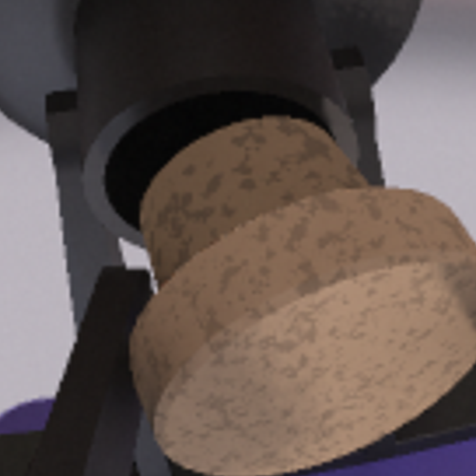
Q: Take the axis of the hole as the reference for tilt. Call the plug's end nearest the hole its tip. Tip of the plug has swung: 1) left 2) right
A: 1
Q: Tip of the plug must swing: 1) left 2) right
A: 2
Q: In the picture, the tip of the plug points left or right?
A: left
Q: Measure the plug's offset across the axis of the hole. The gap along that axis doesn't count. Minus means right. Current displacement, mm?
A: -2.1 mm
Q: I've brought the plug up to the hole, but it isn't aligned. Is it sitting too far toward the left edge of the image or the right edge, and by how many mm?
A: The right edge, 2.1 mm
